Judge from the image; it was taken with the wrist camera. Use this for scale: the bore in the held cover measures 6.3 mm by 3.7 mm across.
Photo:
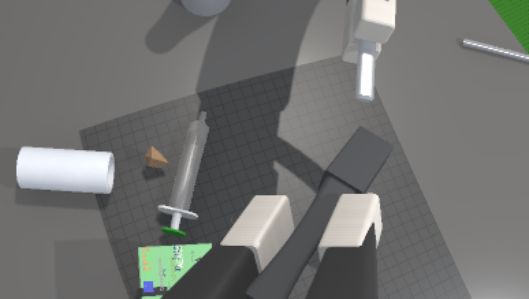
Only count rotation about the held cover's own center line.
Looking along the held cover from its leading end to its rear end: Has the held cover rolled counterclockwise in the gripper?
Yes
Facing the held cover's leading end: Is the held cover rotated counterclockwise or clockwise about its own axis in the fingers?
Counterclockwise
